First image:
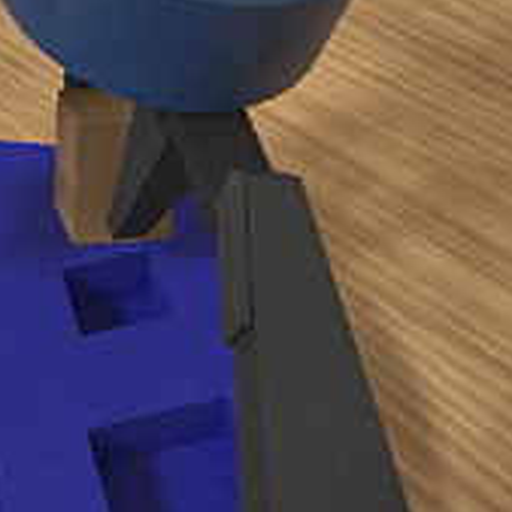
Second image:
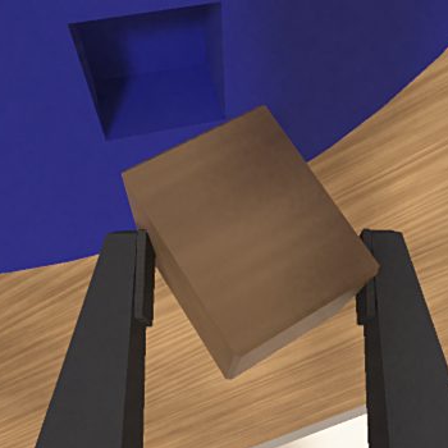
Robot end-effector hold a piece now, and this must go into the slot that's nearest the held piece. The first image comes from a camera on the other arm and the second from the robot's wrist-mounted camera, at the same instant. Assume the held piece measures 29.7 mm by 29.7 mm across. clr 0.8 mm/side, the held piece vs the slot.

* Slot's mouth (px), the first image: [115, 291]
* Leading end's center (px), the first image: [110, 223]
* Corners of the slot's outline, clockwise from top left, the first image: [60, 269], [147, 249], [173, 314], [80, 337]
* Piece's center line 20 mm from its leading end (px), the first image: [113, 162]
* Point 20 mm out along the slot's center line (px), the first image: [110, 250]
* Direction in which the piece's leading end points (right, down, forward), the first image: [-0.04, 0.87, 0.50]
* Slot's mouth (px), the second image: [157, 78]
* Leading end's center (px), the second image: [194, 177]
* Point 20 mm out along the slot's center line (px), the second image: [175, 141]
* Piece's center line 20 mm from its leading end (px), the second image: [245, 255]
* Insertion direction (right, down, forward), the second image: [-0.28, -0.86, 0.42]
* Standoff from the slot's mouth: 30 mm
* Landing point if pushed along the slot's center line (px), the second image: [166, 80]
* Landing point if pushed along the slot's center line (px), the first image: [116, 287]
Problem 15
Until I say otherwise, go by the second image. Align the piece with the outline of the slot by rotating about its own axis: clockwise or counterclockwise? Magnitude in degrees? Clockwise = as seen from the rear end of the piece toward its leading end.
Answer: 0°
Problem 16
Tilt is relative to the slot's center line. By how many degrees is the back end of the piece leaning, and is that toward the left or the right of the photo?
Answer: 16°, toward the right.
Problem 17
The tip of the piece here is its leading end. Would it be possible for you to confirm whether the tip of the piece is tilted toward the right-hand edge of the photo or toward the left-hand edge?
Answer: It is tilted toward the left-hand edge.
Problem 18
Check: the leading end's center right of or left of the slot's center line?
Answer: Right
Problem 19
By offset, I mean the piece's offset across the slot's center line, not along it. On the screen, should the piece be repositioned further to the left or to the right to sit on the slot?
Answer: It should be repositioned further to the left.
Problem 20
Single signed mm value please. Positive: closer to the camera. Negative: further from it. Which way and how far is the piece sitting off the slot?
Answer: -1
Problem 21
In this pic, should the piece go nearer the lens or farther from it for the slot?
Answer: Nearer
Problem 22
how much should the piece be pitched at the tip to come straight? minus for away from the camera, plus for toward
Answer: -14°
